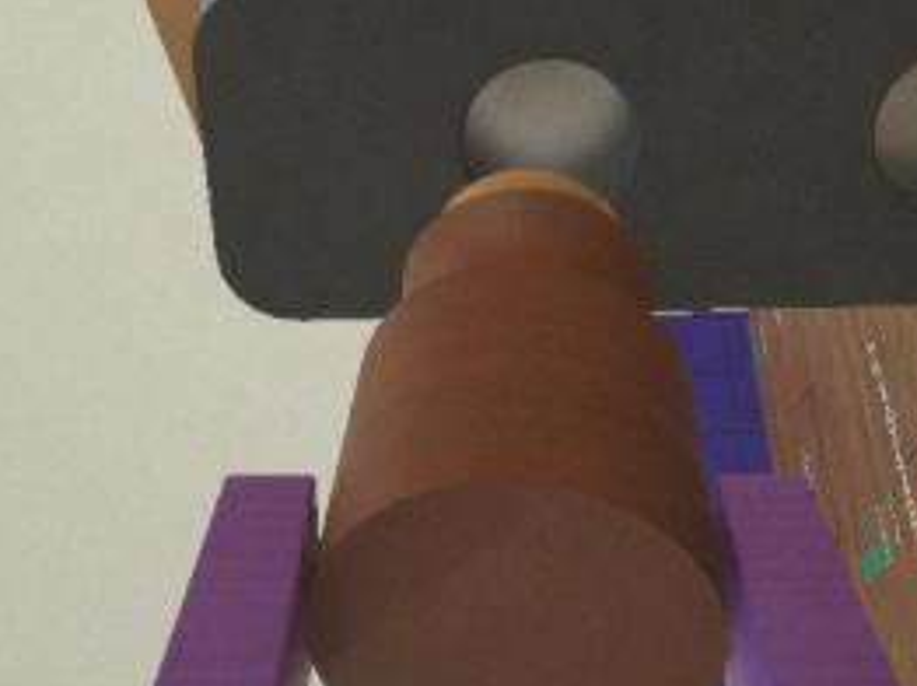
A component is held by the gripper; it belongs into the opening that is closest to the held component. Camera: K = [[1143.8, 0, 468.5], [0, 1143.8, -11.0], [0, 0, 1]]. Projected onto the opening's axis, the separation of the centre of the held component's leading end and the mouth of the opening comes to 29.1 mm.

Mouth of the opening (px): (548, 141)
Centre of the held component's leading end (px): (529, 249)
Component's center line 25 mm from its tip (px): (524, 365)
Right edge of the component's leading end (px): (622, 244)
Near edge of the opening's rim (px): (539, 62)
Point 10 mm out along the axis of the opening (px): (552, 169)
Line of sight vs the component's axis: 35.3°
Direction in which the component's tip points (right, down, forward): [0.07, -0.38, 0.92]
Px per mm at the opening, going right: 5.9
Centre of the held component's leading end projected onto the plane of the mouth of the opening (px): (520, 158)
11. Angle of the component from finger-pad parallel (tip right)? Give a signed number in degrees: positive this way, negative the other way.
4.1
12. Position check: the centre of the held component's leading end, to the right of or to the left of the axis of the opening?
Left
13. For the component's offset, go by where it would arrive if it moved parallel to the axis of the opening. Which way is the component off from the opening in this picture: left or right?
left
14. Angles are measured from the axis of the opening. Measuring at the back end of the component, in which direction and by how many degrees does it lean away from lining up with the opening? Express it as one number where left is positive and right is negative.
+4.6°
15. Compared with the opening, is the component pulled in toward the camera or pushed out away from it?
Pushed out
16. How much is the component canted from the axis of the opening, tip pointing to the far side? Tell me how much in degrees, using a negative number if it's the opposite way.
-3.0
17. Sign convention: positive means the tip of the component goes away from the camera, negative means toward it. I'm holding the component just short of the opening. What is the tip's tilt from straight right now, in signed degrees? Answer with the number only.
-3.0
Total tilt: 5.4°
